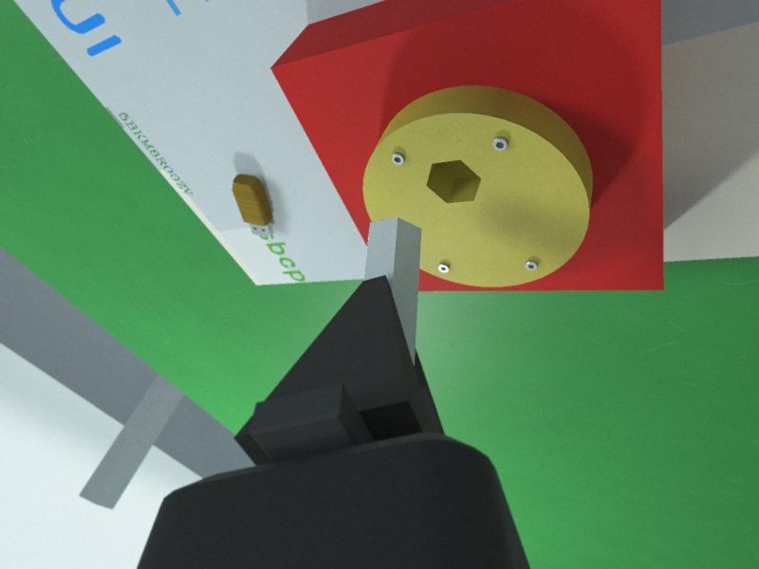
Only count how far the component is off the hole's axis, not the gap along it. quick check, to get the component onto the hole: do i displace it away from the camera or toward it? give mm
toward the camera, 7.3 mm

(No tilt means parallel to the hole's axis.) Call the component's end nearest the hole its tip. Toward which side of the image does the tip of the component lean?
Left

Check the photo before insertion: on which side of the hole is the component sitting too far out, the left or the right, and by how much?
The left, 11.8 mm

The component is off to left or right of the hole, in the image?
Left

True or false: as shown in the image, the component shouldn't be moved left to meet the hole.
True

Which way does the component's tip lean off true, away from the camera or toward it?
Toward

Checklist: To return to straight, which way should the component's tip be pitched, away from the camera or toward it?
The tip should be pitched 7.5° away from the camera.
